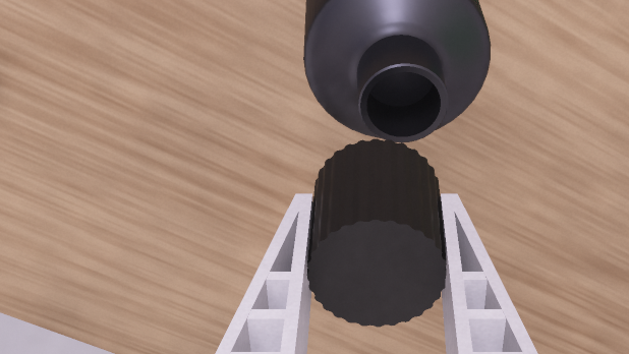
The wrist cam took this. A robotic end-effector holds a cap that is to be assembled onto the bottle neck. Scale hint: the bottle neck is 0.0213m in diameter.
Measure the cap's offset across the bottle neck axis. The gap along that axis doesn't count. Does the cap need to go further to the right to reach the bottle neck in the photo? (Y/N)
Y
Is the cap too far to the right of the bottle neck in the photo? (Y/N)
N
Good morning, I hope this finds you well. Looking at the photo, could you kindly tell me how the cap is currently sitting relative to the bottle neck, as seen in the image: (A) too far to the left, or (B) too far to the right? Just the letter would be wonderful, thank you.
A
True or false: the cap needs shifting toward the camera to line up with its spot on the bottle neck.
True
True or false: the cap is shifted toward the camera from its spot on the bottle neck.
False
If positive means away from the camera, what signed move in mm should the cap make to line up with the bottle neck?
-8.4 mm
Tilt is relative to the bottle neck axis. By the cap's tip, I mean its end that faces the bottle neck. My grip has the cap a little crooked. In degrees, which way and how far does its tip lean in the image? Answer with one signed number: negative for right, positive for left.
-2°
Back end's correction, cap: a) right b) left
a
